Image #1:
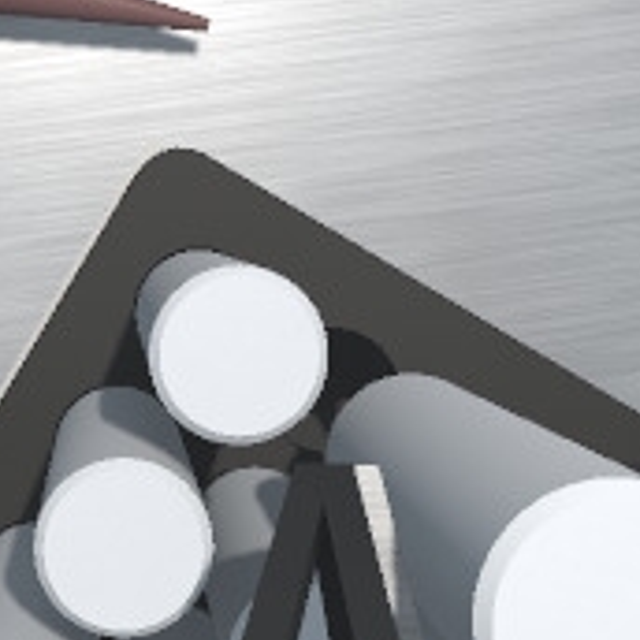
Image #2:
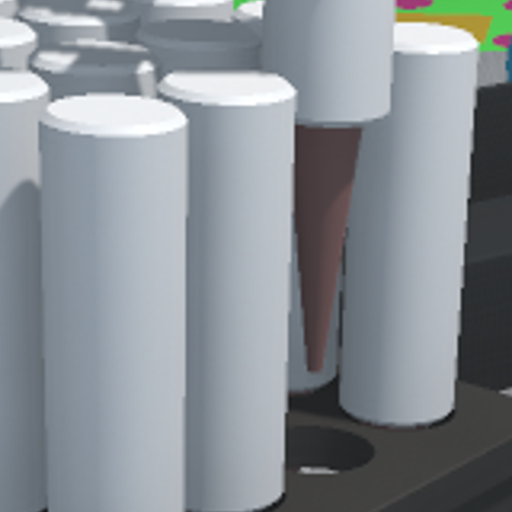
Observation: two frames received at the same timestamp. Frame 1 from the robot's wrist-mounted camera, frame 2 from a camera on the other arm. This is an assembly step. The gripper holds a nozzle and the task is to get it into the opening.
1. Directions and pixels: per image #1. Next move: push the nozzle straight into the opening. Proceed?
Yes. It's lined up and straight, so push it straight in.
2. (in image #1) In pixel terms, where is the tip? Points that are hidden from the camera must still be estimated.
(344, 407)
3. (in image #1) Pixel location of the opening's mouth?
(334, 393)
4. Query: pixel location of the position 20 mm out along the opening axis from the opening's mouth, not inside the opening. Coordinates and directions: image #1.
(360, 414)
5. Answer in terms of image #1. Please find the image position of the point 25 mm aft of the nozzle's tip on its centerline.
(383, 437)
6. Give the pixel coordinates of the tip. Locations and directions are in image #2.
(314, 370)
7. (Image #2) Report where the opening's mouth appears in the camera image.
(312, 449)
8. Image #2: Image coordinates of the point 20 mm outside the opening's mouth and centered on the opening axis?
(317, 323)
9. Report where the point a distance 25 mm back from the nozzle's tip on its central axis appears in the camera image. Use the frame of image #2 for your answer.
(321, 206)
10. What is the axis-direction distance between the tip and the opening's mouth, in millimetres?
12 mm
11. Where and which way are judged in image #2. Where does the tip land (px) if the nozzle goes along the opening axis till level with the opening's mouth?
(311, 447)
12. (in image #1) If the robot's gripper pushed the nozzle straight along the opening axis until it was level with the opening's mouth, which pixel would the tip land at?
(329, 395)
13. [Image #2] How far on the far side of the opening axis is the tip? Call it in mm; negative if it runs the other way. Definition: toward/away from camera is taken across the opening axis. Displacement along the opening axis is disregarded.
+1
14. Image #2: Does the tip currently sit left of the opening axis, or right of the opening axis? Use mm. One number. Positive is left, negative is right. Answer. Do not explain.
0
